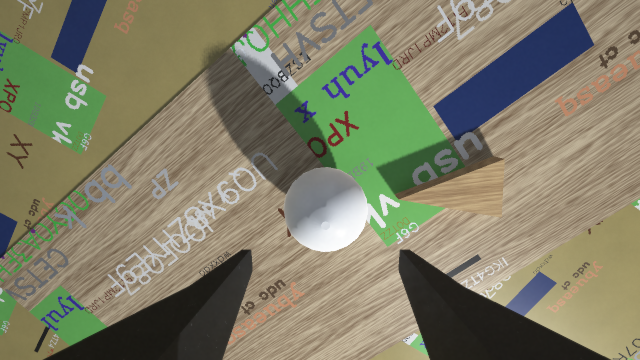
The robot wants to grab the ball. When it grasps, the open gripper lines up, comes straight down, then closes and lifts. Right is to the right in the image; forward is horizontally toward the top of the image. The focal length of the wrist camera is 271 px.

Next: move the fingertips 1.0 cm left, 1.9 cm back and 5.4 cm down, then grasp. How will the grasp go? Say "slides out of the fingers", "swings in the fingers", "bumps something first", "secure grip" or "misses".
slides out of the fingers

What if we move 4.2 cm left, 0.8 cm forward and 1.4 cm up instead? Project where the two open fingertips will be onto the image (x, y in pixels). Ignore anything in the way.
(144, 260) and (309, 260)

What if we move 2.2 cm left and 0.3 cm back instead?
(207, 264) and (352, 264)

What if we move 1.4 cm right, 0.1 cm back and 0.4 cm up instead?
(280, 265) and (432, 265)
